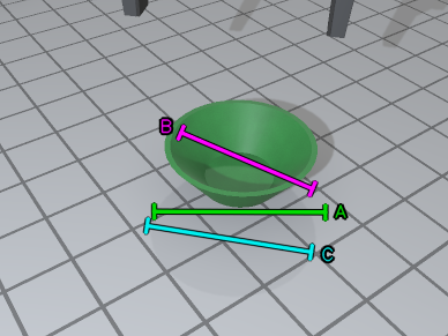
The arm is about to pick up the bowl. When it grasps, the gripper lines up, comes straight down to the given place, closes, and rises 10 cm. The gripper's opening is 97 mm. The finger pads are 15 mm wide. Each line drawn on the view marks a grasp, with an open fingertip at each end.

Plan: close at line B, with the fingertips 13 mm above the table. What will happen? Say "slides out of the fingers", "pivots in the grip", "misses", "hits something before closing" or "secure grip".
secure grip
